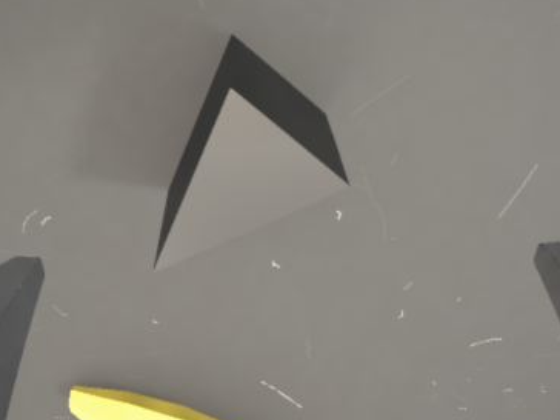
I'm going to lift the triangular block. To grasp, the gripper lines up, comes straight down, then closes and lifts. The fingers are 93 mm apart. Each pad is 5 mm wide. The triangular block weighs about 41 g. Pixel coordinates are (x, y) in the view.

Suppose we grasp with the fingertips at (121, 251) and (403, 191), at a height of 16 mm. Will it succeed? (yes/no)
no
